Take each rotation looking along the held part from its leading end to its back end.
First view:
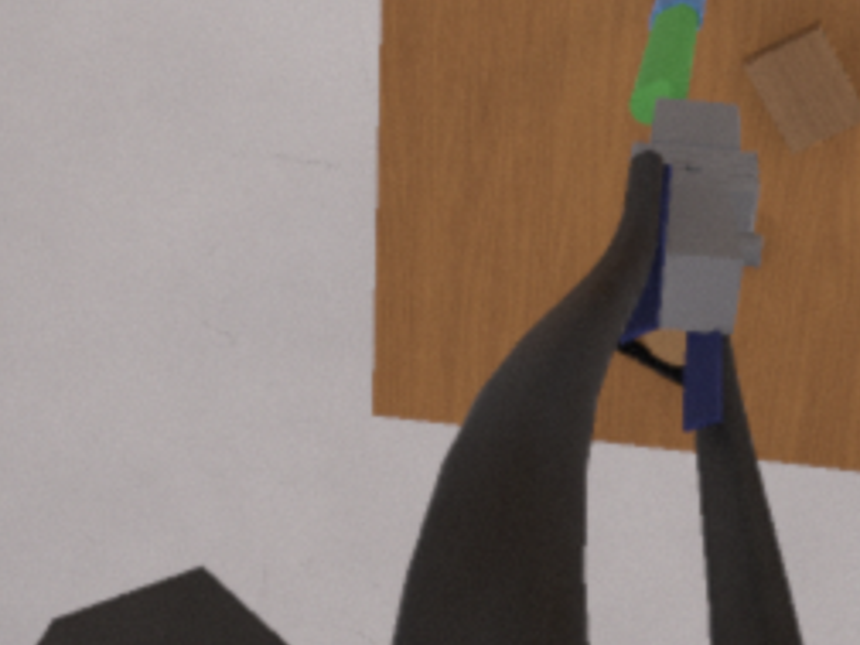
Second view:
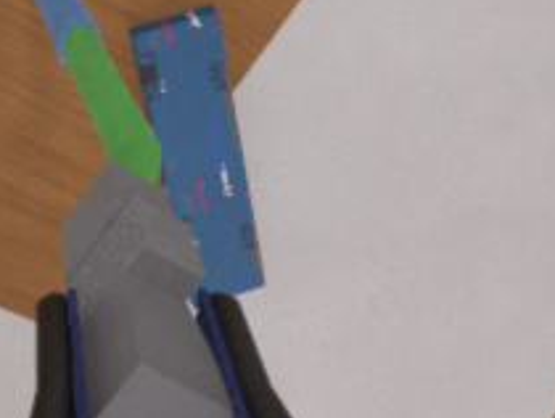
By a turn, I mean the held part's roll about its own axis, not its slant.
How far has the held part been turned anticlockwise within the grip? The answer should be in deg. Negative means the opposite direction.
32
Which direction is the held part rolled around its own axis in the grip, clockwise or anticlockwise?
anticlockwise
